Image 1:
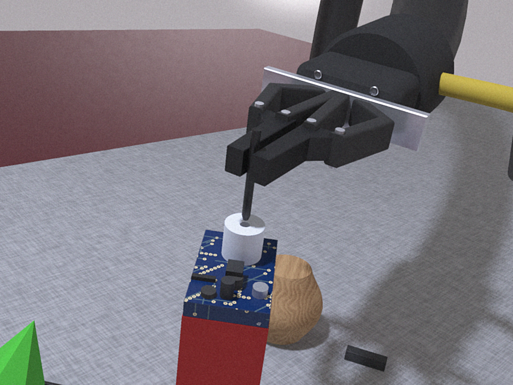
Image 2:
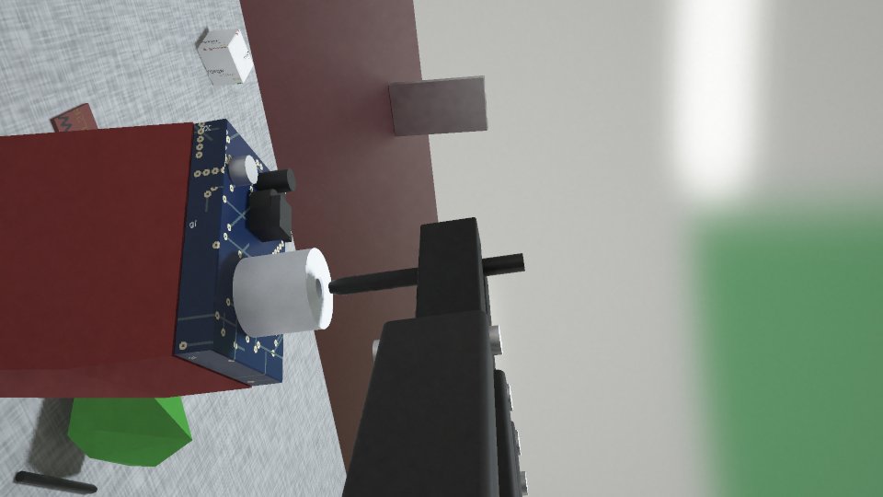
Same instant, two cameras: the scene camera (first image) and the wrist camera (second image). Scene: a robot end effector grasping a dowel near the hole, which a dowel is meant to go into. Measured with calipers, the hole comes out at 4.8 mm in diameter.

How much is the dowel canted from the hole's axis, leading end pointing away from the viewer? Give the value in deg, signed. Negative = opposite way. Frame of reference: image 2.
0.0

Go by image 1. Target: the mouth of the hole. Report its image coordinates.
(245, 223)

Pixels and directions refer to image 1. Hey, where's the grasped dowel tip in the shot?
(245, 219)

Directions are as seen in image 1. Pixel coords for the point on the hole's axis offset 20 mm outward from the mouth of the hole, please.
(249, 186)

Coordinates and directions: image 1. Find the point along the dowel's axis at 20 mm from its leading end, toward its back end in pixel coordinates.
(250, 181)

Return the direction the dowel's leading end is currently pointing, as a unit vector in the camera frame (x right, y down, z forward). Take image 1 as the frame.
[-0.11, 0.87, 0.49]

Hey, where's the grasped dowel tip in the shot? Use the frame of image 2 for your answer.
(330, 287)

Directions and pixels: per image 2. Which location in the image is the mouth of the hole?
(320, 288)

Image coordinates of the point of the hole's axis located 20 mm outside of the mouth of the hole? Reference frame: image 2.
(404, 277)

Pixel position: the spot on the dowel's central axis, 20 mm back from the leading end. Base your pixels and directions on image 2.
(414, 276)

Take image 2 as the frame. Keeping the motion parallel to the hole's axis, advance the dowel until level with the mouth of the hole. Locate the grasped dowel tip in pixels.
(320, 289)

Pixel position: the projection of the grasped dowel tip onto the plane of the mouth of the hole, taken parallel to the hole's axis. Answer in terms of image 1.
(244, 223)
